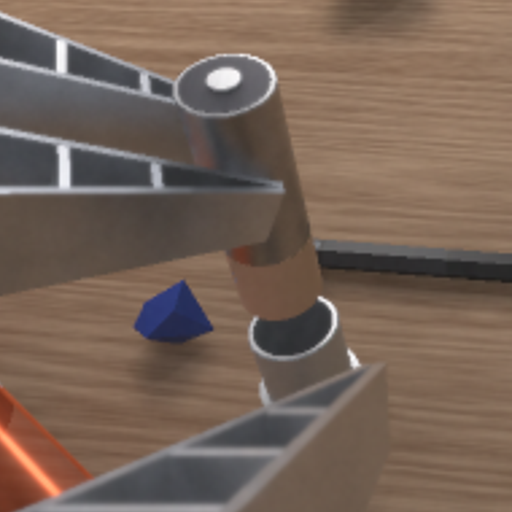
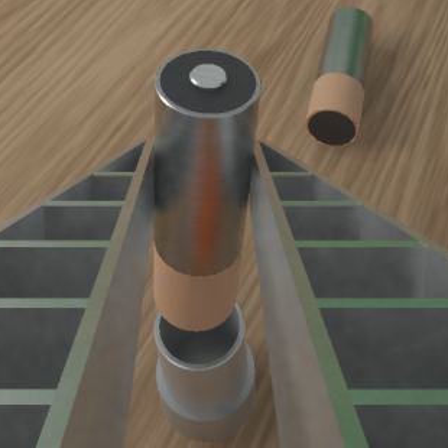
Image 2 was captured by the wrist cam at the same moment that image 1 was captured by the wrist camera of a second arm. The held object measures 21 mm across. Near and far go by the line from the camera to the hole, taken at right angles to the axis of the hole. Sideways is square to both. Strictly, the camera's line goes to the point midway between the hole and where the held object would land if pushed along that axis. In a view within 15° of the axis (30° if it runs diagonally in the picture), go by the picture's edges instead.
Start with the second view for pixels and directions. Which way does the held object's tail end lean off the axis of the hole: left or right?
Right
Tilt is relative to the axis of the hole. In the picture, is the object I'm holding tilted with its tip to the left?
Yes
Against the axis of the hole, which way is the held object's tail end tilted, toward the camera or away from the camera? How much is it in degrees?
Away, 1 degree
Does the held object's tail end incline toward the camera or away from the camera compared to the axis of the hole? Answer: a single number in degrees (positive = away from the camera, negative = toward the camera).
+1
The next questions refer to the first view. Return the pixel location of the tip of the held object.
x=281, y=289
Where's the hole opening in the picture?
x=293, y=325
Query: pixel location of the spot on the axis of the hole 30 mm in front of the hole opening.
x=268, y=246
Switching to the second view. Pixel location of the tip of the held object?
x=195, y=293
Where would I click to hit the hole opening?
x=199, y=323
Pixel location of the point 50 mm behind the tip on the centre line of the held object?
x=203, y=152
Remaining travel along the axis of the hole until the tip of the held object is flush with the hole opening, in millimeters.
14 mm
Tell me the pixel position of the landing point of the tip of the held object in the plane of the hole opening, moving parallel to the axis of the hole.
x=199, y=323
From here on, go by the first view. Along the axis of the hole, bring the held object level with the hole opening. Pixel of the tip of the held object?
x=293, y=325
